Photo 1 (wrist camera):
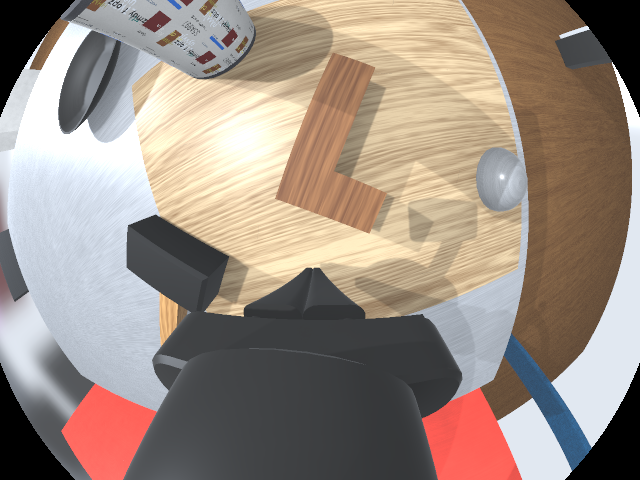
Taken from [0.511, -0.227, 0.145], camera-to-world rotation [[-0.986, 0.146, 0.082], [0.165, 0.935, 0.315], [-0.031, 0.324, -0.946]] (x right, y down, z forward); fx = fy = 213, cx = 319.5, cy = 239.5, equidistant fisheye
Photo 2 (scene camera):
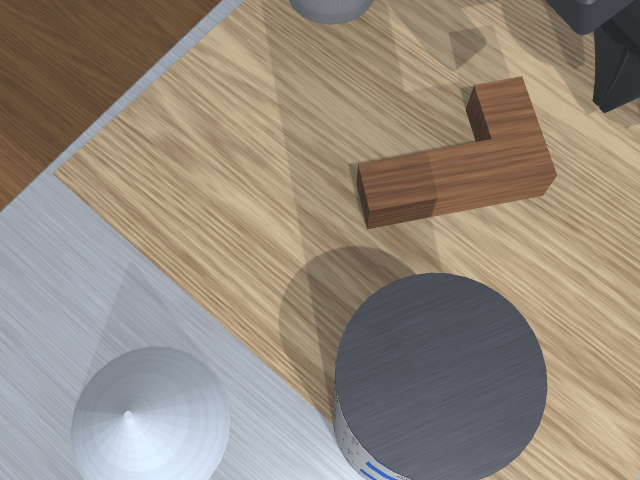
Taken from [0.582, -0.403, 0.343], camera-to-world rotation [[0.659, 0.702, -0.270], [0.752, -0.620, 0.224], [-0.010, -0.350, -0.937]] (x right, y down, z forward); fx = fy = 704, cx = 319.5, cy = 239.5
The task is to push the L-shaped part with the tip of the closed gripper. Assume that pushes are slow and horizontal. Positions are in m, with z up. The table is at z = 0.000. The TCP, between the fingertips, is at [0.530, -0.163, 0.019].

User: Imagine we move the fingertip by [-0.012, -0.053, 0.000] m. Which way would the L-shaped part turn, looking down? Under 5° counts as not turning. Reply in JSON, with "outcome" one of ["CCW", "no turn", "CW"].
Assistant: {"outcome": "no turn"}

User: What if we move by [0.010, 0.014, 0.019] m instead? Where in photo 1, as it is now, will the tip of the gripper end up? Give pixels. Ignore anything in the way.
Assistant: [298, 307]
